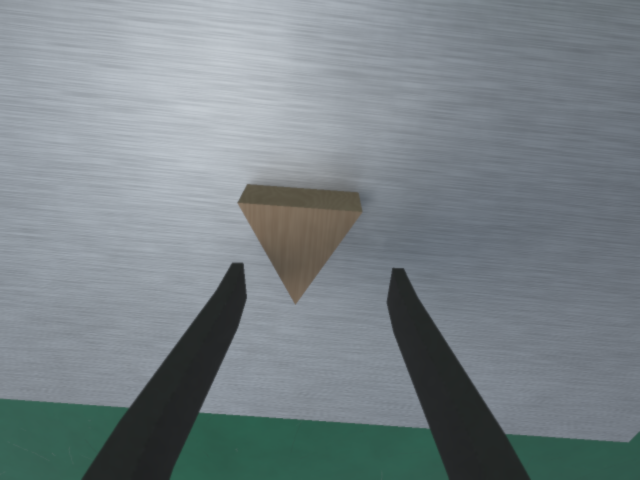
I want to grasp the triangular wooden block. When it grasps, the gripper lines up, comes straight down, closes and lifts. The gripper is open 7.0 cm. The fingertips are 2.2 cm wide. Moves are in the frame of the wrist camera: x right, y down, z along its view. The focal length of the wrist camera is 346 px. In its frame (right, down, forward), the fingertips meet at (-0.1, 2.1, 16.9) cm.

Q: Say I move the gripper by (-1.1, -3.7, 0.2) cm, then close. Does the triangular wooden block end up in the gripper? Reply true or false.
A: true
